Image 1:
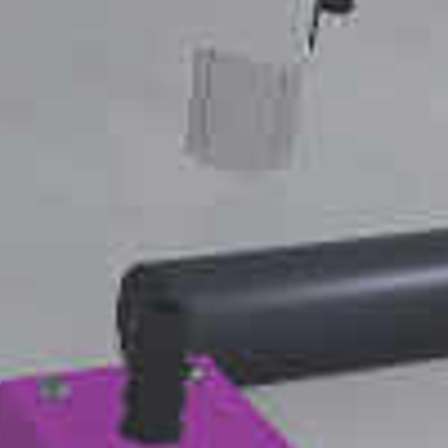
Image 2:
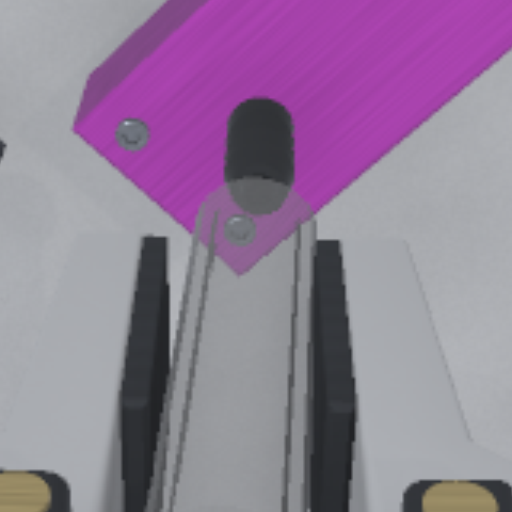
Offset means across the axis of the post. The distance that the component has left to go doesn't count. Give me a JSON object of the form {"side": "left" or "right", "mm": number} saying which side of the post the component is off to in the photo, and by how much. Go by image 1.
{"side": "right", "mm": 6.4}
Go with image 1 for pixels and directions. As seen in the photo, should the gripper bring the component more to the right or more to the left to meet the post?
It should bring it more to the left.
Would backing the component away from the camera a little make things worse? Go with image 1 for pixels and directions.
No
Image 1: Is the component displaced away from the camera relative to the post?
No
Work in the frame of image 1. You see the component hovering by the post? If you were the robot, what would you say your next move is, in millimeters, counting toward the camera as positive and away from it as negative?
-1.8 mm
